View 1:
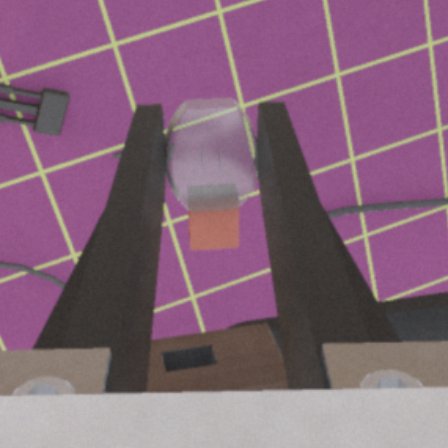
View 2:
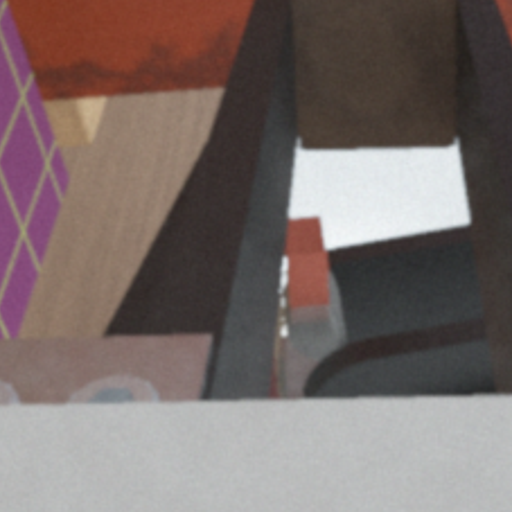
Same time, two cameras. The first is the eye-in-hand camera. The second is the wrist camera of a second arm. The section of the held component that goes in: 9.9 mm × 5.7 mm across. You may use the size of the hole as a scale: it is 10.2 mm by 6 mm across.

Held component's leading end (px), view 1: (213, 242)
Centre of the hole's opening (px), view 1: (189, 357)
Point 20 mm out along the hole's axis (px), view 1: (185, 271)
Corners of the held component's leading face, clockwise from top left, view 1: (190, 237), (234, 234), (237, 247), (191, 250)
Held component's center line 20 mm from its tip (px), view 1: (211, 152)
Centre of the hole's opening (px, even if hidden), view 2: (364, 87)
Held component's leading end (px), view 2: (304, 234)
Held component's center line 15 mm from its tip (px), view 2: (308, 318)
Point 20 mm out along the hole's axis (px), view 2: (367, 204)
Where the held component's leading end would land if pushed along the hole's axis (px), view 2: (298, 113)
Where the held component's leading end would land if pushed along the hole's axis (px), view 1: (215, 325)
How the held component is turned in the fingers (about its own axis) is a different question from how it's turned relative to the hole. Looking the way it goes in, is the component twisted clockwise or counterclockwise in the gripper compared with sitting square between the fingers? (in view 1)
It's twisted counterclockwise in the gripper.
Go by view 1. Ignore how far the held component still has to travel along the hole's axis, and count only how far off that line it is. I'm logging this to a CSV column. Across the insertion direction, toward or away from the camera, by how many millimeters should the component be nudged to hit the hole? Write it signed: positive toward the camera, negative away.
10.4
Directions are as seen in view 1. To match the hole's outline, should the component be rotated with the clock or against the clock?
against
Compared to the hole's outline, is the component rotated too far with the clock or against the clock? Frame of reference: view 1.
with
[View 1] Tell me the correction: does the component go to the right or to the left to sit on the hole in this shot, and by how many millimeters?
To the left, 5.7 millimeters
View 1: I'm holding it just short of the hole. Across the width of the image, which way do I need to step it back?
To the left.
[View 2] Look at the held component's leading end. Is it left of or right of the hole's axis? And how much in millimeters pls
9.5 mm left
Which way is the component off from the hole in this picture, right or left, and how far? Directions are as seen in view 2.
Left, 9.5 mm
